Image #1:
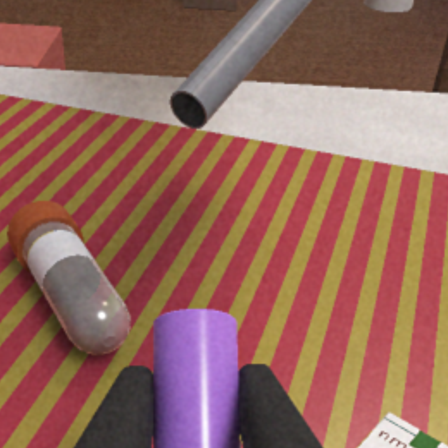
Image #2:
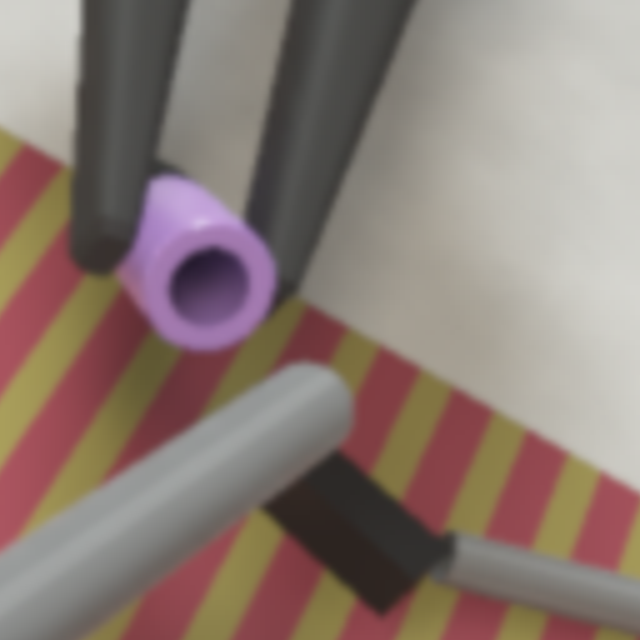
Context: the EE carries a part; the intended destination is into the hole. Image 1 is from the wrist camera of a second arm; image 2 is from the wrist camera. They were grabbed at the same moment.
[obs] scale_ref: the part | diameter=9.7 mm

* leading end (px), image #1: (188, 110)
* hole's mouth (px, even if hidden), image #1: (194, 322)
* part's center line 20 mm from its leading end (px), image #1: (232, 60)
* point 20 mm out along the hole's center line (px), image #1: (193, 230)
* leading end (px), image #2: (307, 409)
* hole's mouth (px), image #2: (209, 286)
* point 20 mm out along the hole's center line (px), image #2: (244, 325)
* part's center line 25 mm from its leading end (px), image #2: (210, 478)
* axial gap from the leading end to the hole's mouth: 50.0 mm
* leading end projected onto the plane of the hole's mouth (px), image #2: (209, 297)
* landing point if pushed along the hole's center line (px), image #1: (192, 324)

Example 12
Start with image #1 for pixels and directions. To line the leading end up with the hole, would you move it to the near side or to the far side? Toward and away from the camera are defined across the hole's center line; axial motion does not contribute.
near side

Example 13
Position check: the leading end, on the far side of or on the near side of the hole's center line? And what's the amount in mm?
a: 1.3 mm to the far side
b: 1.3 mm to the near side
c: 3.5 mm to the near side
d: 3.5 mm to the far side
a

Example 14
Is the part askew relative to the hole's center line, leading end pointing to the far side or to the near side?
near side

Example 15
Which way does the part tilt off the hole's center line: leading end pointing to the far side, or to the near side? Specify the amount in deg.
14° to the near side
